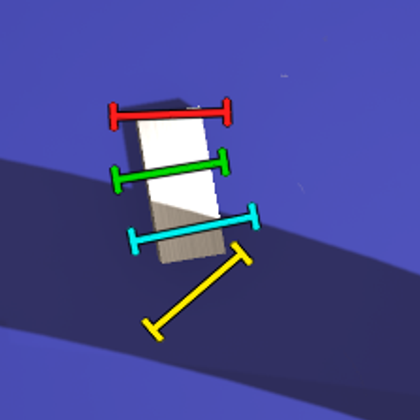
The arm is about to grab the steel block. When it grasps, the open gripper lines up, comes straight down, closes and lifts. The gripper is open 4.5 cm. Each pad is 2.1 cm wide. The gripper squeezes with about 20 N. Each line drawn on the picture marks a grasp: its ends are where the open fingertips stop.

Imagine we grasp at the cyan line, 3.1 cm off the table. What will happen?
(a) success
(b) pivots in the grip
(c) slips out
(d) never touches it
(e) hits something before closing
d
